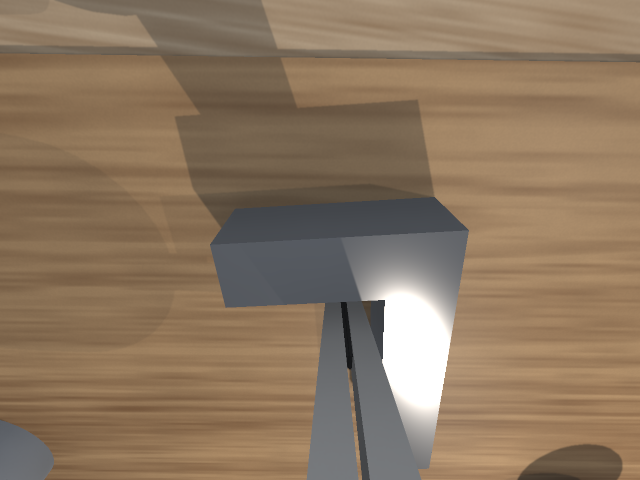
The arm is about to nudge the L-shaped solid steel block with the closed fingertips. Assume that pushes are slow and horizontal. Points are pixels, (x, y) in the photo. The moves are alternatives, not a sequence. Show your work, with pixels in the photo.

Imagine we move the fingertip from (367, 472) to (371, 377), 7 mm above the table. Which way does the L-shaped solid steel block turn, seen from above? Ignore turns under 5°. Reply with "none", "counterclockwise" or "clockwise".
Center of mass: (377, 322)
The line of the push goes through the center of mass.
That leaves almost no lever to turn it.
Answer: none

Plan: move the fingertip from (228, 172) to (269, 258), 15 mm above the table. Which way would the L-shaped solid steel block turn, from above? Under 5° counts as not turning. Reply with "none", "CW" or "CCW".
Center of mass: (377, 322)
Looking along the push, its line passes 27 mm right of the center of mass.
Pushing on the right turns it counterclockwise.
Answer: CCW

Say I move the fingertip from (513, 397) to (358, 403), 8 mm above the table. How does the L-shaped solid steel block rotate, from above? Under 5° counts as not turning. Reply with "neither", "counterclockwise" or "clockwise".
Center of mass: (377, 322)
Looking along the push, its line passes 55 mm left of the center of mass.
Pushing on the left turns it clockwise.
Answer: clockwise

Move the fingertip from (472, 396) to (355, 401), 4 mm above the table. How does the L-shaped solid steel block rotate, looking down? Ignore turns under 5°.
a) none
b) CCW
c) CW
Center of mass: (377, 322)
Looking along the push, its line passes 57 mm left of the center of mass.
Pushing on the left turns it clockwise.
Answer: c

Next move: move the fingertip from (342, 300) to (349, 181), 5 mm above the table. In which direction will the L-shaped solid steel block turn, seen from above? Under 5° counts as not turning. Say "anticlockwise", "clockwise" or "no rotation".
Center of mass: (377, 322)
Looking along the push, its line passes 13 mm left of the center of mass.
Pushing on the left turns it clockwise.
Answer: clockwise

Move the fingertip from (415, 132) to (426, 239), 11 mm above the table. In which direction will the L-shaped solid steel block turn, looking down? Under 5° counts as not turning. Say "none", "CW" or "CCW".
Center of mass: (377, 322)
Looking along the push, its line passes 22 mm left of the center of mass.
Pushing on the left turns it clockwise.
Answer: CW
